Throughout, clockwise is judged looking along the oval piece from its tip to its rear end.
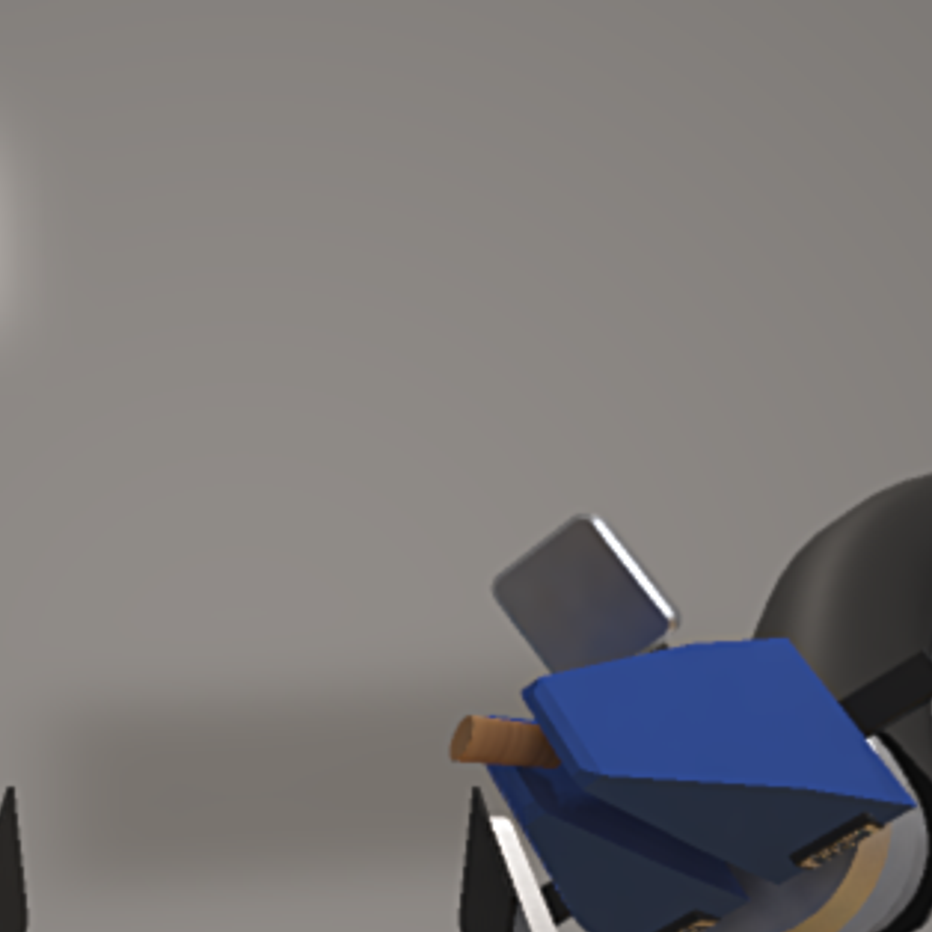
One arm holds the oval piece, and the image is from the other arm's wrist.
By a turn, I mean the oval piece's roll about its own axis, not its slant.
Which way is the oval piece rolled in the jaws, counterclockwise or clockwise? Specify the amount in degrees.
32 degrees counterclockwise
